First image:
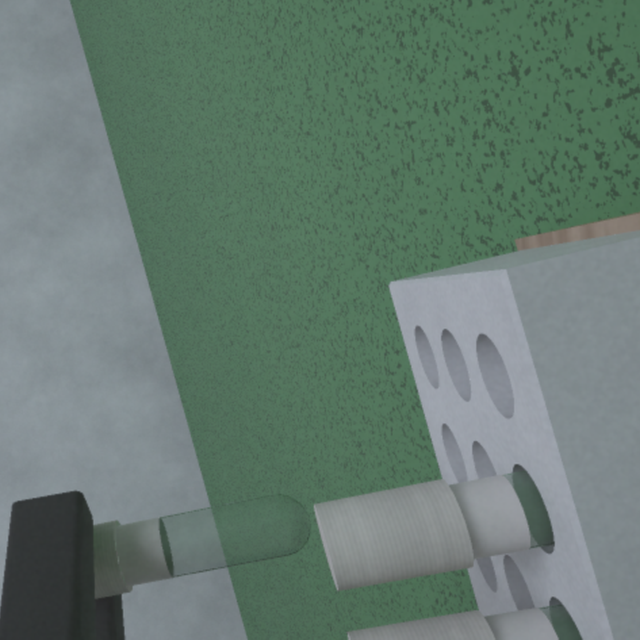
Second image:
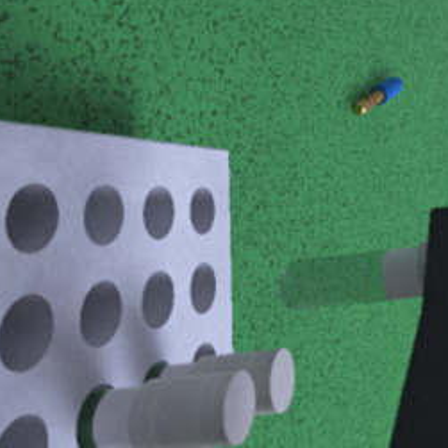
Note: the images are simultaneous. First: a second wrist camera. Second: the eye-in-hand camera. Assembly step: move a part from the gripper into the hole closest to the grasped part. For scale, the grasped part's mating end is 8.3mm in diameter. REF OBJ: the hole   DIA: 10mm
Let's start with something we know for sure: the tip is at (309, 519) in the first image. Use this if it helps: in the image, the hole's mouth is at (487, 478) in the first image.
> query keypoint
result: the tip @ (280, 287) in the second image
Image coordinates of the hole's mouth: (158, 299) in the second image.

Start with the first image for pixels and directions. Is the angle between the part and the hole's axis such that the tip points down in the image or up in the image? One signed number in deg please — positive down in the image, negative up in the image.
0
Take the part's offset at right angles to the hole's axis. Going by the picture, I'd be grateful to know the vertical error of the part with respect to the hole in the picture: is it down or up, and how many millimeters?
Down, 0.7 mm
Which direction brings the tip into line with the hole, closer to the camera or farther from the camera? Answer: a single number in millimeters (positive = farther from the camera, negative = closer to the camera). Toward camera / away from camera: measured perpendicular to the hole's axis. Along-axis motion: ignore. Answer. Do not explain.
0.0
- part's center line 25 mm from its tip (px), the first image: (134, 553)
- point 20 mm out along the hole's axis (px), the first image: (335, 508)
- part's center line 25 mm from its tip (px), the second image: (415, 271)
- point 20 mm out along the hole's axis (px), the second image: (261, 287)
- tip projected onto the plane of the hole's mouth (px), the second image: (156, 301)
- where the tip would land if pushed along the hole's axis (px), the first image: (489, 484)
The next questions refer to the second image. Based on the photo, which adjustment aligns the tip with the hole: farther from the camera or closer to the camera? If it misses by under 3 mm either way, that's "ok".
ok
